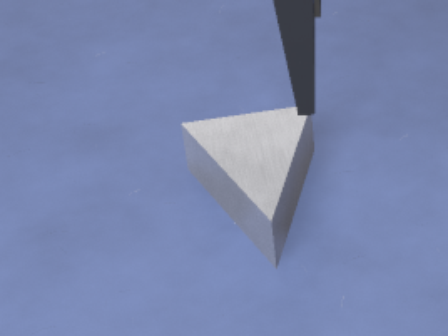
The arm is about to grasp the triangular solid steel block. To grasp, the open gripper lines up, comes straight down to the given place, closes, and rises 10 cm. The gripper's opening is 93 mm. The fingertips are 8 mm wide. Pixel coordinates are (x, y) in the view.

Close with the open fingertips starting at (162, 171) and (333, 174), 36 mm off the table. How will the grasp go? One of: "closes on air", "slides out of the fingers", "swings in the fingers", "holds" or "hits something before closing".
closes on air
